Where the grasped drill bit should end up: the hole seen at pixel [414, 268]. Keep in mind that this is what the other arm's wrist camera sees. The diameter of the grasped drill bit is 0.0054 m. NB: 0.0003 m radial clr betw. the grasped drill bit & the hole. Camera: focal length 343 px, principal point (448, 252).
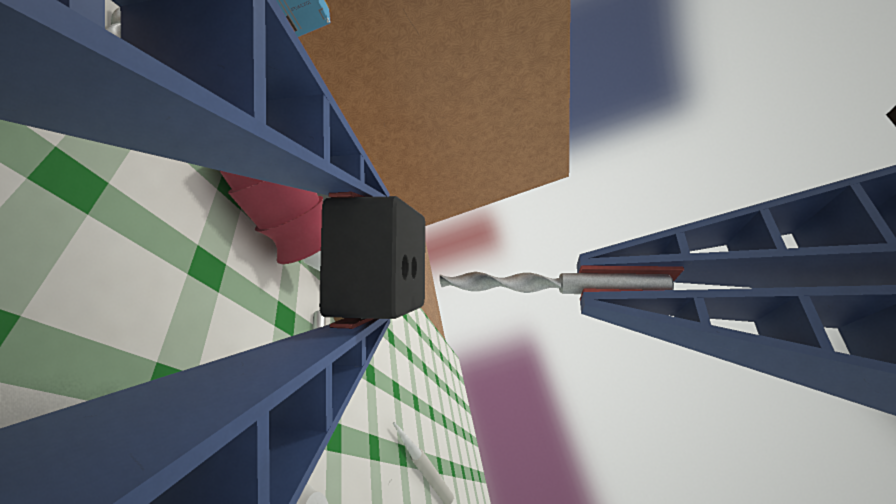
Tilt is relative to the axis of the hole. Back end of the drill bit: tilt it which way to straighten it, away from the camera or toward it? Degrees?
Away from the camera, 2.9°

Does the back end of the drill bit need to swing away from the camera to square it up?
Yes

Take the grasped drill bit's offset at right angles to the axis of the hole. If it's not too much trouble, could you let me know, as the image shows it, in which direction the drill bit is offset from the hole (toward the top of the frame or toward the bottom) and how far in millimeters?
Toward the bottom of the frame, 3 mm

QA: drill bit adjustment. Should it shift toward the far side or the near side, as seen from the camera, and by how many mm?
Near side, 3 mm
